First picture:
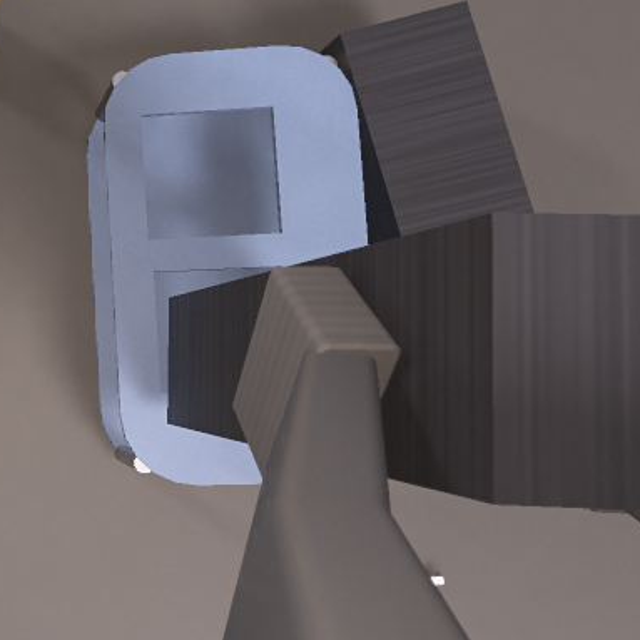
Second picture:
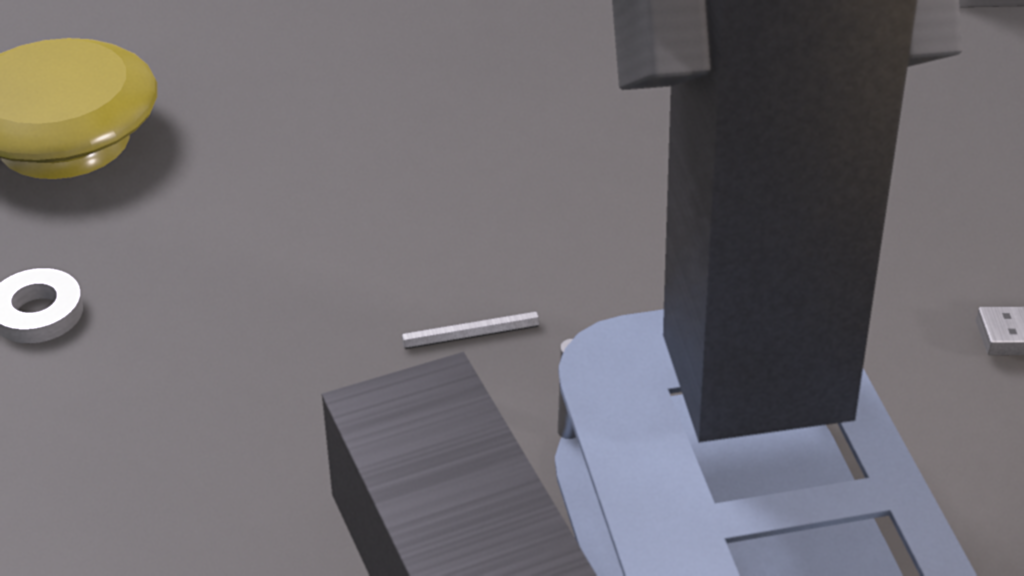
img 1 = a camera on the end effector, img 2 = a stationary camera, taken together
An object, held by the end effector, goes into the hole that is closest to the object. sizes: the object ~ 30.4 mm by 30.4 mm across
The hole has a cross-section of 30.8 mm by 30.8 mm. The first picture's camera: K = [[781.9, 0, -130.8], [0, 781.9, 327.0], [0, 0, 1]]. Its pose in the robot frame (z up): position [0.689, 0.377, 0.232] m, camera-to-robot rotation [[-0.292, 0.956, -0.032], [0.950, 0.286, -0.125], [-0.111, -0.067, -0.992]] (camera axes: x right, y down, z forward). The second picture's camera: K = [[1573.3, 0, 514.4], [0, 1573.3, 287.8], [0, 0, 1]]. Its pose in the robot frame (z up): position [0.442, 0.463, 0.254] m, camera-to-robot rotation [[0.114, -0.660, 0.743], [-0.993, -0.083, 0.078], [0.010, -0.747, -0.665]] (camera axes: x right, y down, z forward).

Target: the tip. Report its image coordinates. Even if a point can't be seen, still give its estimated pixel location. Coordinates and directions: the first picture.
(233, 362)
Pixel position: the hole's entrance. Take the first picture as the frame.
(220, 330)
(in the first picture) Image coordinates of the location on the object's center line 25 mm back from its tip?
(280, 362)
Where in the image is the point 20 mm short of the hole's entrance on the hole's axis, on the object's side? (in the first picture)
(250, 324)
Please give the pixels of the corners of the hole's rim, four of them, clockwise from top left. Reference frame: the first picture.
(153, 271), (281, 265), (290, 389), (160, 393)
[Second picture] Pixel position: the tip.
(755, 376)
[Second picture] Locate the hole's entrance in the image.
(765, 431)
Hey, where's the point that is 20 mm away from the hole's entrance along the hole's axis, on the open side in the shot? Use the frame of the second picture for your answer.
(778, 358)
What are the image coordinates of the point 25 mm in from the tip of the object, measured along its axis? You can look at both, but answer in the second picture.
(764, 279)
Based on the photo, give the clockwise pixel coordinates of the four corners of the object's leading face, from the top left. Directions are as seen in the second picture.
(662, 335), (808, 315), (855, 421), (698, 442)
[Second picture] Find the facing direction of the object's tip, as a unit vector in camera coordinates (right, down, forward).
[0.04, 0.75, 0.65]
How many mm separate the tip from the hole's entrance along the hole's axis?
7.2 mm
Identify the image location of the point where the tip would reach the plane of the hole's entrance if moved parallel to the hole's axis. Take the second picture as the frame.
(751, 402)
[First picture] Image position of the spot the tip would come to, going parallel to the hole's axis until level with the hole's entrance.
(222, 363)
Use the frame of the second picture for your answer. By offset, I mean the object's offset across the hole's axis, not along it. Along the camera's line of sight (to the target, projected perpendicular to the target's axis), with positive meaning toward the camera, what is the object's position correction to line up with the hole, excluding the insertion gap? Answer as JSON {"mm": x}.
{"mm": 7.4}
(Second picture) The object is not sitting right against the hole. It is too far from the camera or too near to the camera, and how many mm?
Too far from the camera, by 7.4 mm.
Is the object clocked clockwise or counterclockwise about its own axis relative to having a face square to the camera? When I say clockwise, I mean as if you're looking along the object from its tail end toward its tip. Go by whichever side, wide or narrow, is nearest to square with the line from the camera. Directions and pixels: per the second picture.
counterclockwise
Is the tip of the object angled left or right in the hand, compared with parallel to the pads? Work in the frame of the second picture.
right
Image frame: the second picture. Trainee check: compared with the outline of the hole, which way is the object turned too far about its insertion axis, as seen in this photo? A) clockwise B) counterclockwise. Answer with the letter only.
A
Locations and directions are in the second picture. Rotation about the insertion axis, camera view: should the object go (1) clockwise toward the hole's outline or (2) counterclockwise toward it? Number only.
2
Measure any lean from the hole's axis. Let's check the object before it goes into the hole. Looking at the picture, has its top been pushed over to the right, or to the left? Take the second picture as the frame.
Left
